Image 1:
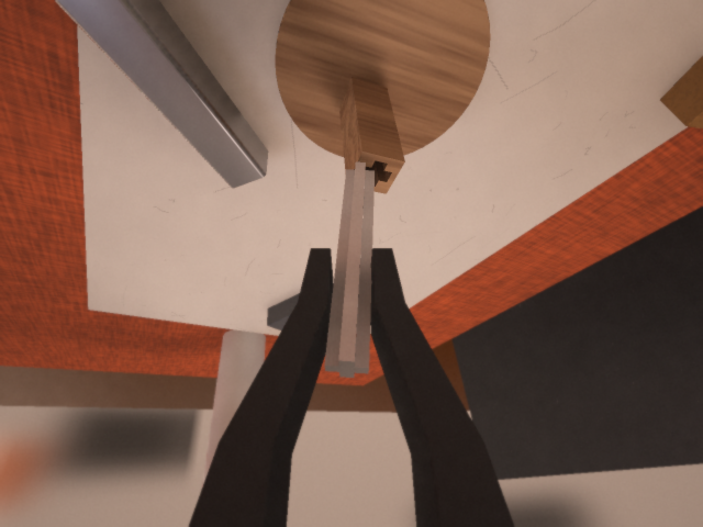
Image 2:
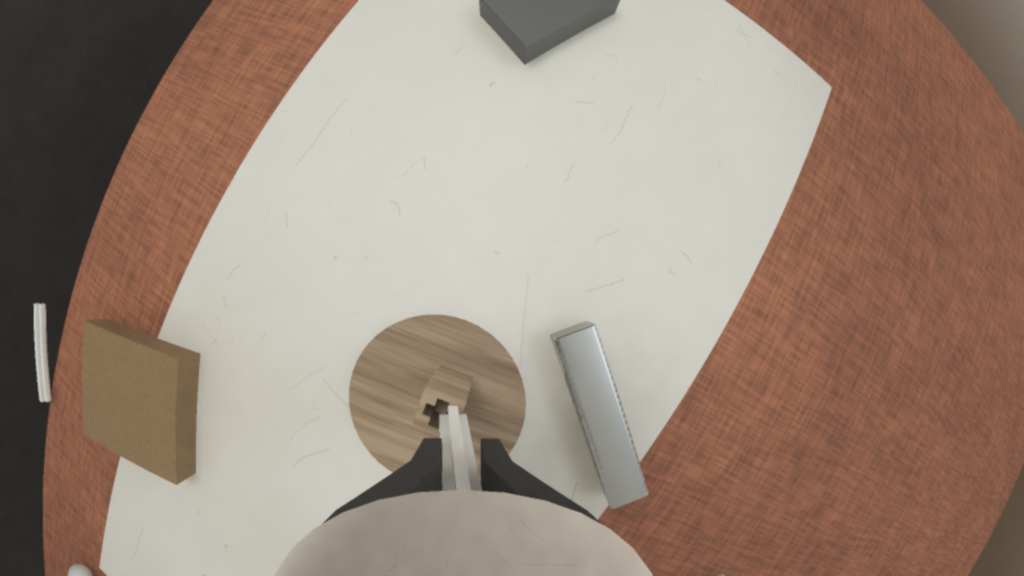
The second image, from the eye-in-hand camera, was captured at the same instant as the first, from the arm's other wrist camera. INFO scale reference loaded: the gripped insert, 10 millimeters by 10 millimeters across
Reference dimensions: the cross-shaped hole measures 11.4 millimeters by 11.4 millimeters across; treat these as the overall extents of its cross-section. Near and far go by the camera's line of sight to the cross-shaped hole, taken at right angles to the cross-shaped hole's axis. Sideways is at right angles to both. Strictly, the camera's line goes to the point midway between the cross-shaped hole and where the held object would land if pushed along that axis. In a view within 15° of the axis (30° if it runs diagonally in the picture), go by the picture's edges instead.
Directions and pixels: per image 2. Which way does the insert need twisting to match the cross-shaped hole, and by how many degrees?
Clockwise, 19°
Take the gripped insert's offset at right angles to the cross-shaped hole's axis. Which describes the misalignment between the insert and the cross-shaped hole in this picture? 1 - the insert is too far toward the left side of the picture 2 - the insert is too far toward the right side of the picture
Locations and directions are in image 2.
2
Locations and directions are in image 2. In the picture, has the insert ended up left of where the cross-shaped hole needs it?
No
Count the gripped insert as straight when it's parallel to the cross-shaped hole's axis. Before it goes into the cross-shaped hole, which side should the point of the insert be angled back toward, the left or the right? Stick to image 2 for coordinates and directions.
It should be angled back toward the right.
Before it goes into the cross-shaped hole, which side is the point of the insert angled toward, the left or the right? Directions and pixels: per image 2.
It's angled toward the left.
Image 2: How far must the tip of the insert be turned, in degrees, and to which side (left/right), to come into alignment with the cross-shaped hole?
9 degrees, right
